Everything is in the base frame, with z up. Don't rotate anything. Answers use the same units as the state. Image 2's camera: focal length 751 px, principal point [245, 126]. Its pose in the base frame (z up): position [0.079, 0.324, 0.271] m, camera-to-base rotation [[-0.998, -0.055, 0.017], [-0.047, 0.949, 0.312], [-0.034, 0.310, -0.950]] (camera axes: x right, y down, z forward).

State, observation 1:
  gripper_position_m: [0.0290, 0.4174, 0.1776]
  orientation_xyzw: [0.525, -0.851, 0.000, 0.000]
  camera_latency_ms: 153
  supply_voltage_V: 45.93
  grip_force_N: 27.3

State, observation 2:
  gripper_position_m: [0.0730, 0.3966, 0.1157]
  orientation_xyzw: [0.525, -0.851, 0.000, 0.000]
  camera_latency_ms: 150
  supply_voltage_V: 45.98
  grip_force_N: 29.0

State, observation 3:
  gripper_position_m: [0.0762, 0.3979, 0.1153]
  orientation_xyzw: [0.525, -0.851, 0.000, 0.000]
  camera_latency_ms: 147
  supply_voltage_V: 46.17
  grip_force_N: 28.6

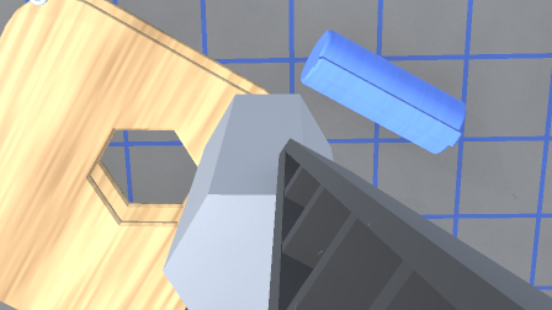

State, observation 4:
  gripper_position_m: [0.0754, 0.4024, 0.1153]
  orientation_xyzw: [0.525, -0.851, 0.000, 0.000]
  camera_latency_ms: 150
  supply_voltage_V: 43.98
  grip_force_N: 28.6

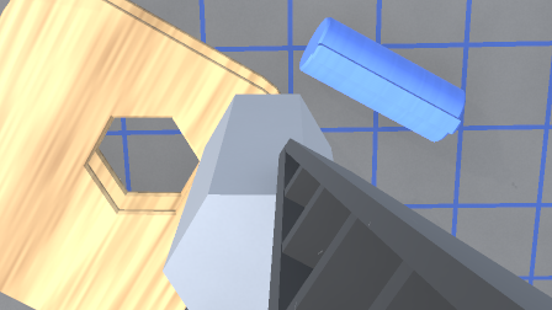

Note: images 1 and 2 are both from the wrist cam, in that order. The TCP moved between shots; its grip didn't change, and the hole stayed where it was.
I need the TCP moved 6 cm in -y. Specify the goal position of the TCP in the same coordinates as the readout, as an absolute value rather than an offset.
[0.0754, 0.3424, 0.1153]
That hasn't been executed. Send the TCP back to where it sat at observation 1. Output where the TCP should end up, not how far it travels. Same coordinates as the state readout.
[0.0290, 0.4174, 0.1776]
